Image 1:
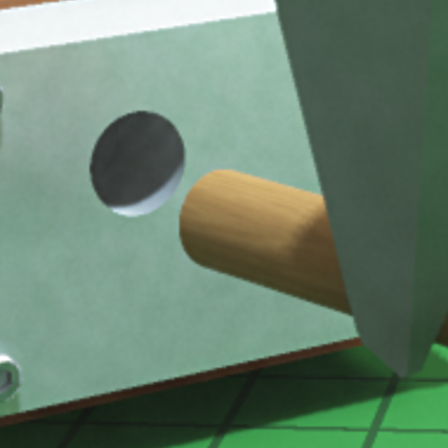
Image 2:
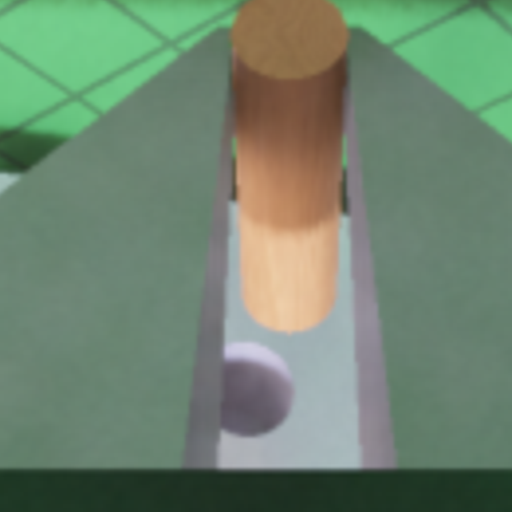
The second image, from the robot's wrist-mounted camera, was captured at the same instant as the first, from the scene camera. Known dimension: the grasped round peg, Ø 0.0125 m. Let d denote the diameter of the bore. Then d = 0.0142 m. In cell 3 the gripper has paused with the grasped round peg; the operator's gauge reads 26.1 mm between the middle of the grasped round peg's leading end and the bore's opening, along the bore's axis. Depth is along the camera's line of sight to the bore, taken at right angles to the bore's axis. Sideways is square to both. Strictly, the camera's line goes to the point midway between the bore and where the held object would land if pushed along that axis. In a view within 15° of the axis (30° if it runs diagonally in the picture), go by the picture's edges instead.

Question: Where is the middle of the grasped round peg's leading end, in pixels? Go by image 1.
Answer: [219, 218]
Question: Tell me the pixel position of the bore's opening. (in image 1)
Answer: [138, 163]
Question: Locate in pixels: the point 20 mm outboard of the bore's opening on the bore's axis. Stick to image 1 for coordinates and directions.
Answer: [209, 195]
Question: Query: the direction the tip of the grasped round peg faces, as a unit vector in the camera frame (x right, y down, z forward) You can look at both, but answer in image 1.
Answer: [-0.64, -0.13, 0.76]
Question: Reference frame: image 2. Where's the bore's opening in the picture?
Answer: [245, 388]
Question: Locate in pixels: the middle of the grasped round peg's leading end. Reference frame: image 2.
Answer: [289, 287]
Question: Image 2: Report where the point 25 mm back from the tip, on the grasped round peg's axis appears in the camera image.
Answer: [289, 177]
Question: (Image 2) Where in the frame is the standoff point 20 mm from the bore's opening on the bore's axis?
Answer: [267, 318]
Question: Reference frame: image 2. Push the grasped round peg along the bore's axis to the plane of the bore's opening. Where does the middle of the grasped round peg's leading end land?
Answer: [260, 381]
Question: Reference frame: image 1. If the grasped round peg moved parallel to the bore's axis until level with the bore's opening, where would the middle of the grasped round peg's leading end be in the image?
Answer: [125, 175]
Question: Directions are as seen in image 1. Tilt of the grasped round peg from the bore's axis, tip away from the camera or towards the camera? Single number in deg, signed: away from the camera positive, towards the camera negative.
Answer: -8
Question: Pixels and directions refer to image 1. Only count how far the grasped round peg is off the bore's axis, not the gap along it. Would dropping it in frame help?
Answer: No
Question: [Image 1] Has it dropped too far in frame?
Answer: Yes
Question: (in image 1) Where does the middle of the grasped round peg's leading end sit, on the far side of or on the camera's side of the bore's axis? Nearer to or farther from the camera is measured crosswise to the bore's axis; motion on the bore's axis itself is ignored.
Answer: Camera's side
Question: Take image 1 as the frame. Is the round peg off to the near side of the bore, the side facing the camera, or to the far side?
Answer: near
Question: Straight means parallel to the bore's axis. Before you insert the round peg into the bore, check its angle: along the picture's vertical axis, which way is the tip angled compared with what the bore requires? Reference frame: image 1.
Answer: Down
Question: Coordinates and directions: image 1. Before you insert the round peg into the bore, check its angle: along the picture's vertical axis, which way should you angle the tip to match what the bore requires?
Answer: Up
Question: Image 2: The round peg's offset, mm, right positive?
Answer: 2 mm
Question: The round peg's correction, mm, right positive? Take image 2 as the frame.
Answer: -2 mm
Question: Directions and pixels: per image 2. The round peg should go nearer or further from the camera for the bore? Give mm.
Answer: Nearer, 2 mm.
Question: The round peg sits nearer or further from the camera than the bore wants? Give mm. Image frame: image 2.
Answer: Further, 2 mm.
